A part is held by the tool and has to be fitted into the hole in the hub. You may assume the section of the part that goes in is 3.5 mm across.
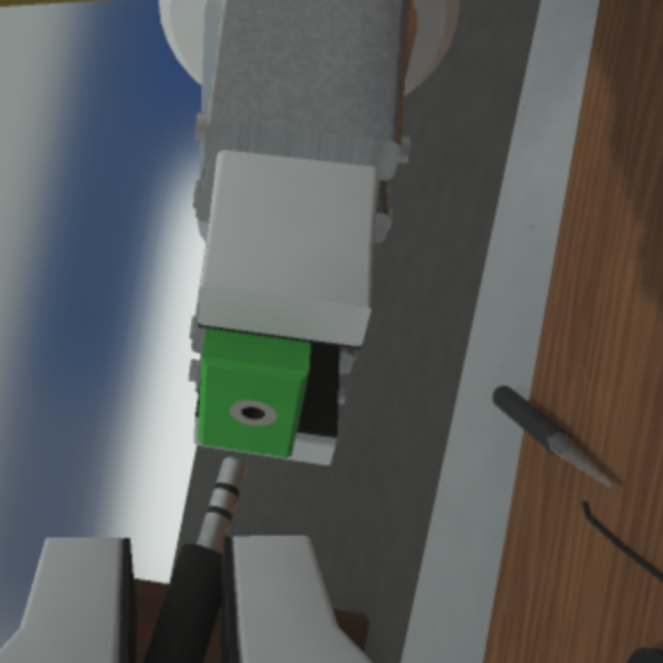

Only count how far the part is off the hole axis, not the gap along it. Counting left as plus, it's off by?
2 mm
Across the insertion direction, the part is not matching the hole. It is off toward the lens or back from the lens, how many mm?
Toward the lens, 1 mm.
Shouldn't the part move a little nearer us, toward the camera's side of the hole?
No
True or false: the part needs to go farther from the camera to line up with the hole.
True
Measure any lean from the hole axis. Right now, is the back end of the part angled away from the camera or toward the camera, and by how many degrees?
Away from the camera, 2 degrees
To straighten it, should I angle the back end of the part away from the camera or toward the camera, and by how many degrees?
Toward the camera, 2 degrees
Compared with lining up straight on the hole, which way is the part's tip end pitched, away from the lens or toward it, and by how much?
Toward the lens, 2°
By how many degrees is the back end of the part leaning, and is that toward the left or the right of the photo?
10°, toward the left.
